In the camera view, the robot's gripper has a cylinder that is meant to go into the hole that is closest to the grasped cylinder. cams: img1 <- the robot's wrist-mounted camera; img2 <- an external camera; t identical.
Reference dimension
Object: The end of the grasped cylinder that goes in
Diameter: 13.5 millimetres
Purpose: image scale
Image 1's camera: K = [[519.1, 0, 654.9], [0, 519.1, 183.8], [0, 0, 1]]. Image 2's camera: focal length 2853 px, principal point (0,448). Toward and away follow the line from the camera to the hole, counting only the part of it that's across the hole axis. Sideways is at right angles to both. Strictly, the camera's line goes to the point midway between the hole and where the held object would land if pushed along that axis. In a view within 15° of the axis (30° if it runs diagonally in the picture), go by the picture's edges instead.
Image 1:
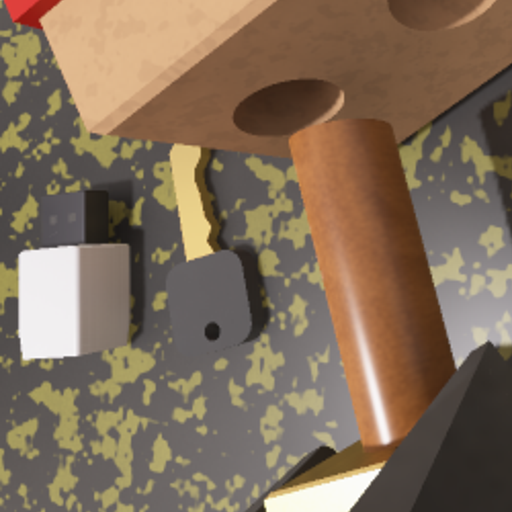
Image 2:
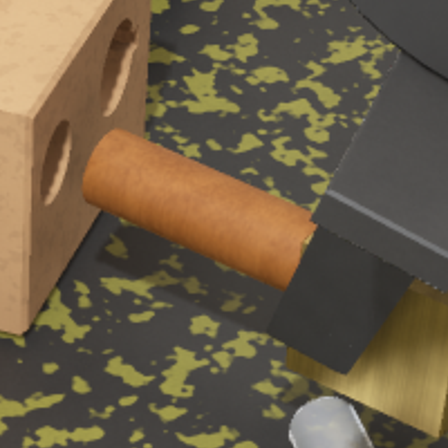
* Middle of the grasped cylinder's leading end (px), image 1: (343,135)
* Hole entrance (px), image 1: (292,108)
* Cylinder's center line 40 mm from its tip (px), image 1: (410,401)
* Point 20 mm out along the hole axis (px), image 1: (350,223)
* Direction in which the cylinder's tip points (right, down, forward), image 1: [-0.30, -0.95, 0.10]
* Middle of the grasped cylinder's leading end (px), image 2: (105,166)
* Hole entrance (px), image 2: (55,162)
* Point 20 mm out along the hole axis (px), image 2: (170,189)
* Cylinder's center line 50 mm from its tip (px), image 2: (365,282)
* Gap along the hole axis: 7.2 mm
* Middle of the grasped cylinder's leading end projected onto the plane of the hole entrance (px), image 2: (64,156)
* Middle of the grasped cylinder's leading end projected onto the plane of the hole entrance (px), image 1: (322,95)
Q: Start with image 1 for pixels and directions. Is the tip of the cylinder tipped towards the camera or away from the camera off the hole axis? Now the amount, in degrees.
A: Towards, 9 degrees
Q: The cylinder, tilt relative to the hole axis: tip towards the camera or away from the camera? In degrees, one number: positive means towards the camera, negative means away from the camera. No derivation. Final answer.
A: +9
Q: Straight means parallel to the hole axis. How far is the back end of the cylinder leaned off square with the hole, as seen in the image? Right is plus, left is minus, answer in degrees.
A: -11°
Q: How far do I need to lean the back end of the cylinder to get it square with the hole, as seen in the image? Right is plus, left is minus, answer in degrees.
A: 11°
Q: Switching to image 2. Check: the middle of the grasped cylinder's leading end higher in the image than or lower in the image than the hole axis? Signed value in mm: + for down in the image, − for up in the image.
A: -1.2
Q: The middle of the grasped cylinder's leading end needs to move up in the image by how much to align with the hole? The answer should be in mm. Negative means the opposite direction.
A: -1.2
